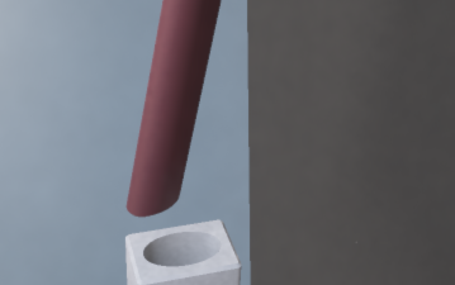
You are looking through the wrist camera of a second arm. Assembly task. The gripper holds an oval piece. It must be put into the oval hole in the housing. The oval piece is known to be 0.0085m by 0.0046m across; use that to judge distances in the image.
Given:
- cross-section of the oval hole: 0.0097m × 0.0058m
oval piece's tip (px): [153, 202]
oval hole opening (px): [182, 248]
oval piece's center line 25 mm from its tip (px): [191, 7]
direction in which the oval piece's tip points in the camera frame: [-0.18, 0.88, 0.43]
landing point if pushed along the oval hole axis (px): [153, 242]
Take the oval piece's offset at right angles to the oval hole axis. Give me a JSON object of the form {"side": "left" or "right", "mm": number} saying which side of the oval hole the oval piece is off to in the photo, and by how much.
{"side": "left", "mm": 3.5}
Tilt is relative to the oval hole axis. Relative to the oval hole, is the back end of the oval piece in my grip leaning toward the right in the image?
Yes
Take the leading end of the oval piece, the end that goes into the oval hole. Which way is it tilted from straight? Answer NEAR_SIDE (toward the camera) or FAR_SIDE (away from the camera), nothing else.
NEAR_SIDE
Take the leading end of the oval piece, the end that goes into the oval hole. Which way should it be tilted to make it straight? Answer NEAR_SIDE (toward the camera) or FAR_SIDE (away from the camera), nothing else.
FAR_SIDE
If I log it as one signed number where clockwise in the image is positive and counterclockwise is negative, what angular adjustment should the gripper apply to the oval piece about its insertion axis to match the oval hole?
39°
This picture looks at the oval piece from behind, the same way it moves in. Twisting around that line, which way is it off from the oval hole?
Counterclockwise.
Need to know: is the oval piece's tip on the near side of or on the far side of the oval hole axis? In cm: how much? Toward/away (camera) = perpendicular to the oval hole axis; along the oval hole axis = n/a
far side, 0.11 cm
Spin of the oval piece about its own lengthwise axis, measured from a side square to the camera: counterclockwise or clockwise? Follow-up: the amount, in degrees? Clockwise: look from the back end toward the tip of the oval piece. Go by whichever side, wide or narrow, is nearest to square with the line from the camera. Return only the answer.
clockwise, 32 degrees
